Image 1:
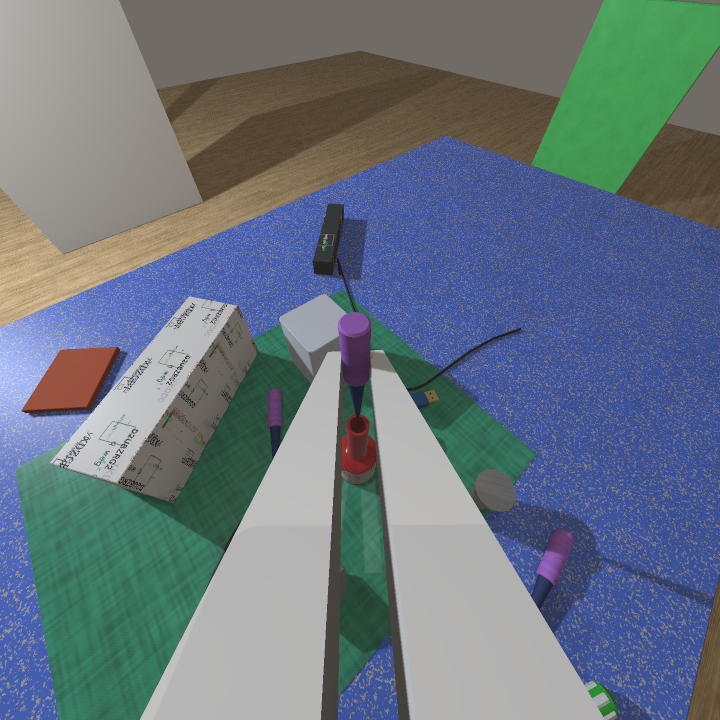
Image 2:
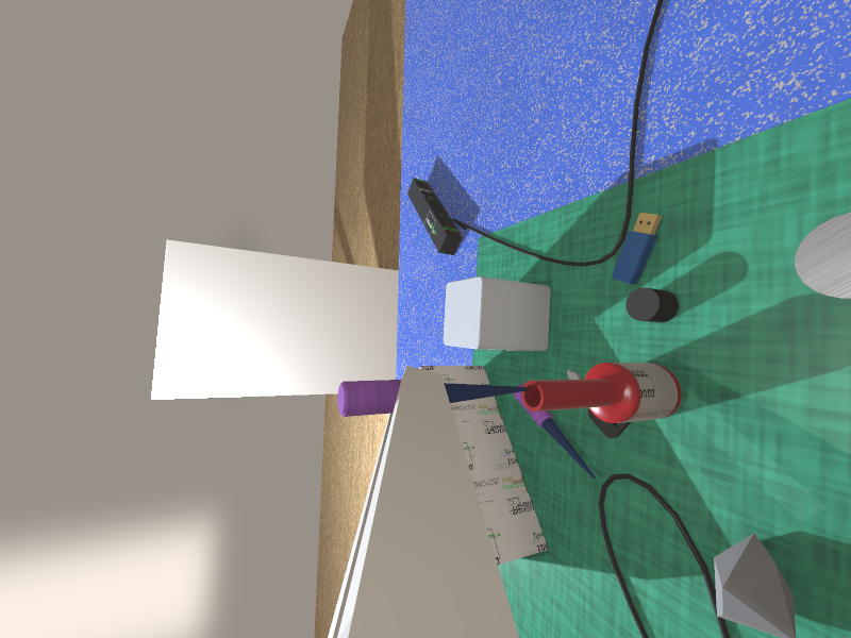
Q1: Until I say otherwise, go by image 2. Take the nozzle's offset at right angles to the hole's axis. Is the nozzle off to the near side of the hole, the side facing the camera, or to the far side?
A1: far
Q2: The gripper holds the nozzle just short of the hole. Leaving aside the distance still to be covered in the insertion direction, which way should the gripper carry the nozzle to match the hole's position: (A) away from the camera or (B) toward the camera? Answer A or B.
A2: B
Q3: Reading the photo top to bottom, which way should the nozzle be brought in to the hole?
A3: Toward the bottom
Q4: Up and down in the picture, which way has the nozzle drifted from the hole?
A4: Up
